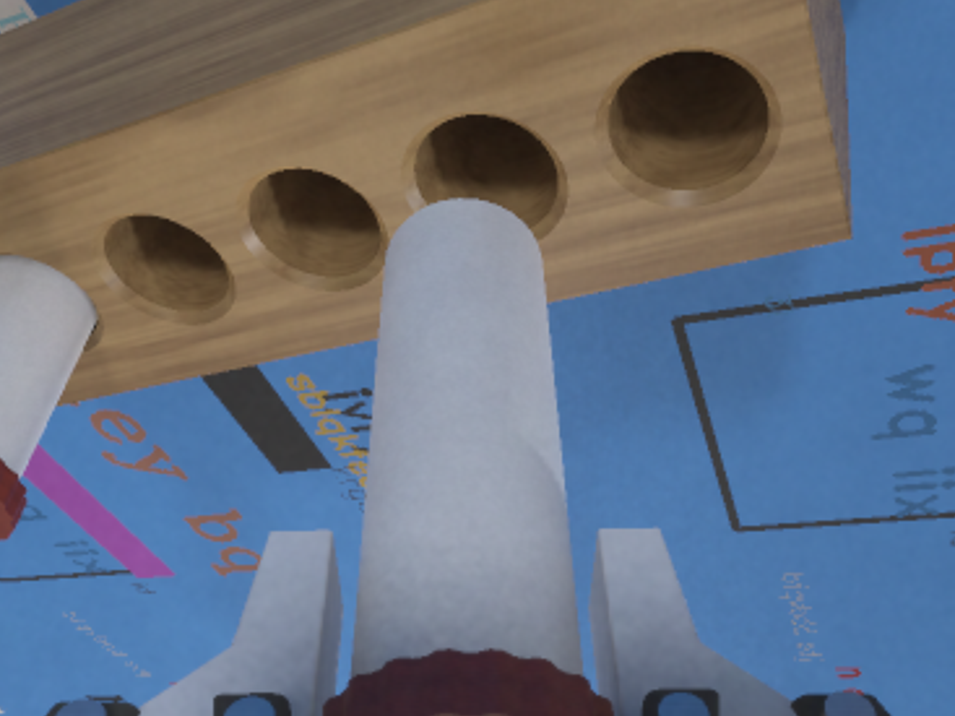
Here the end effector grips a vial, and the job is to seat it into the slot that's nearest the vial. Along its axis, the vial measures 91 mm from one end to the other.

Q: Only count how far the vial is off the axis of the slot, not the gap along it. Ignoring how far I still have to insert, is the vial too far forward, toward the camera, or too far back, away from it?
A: It's too far forward.
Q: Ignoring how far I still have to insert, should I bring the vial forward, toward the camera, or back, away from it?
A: I should bring it back.
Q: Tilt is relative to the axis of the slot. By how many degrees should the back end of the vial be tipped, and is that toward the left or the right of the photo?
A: 8°, toward the left.
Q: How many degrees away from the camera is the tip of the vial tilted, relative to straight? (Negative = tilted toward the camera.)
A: 12°
